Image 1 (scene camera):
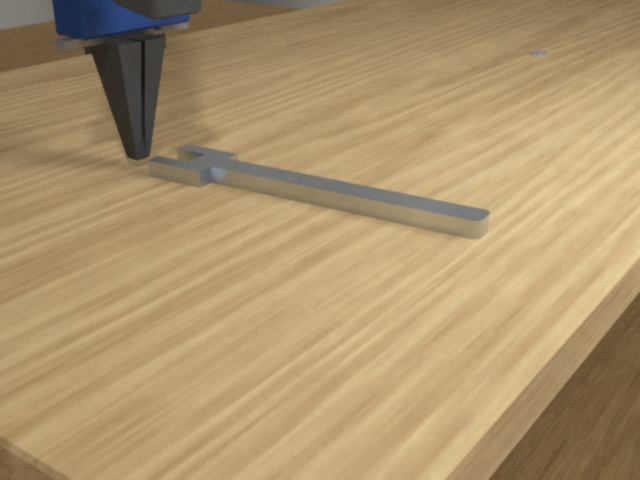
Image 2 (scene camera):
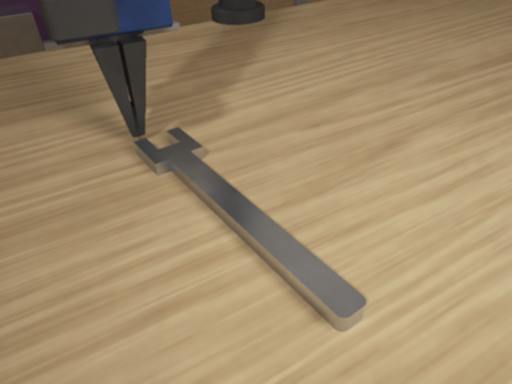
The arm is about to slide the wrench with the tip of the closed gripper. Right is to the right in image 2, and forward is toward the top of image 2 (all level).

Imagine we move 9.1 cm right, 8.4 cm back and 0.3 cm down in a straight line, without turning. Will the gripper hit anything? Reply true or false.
true
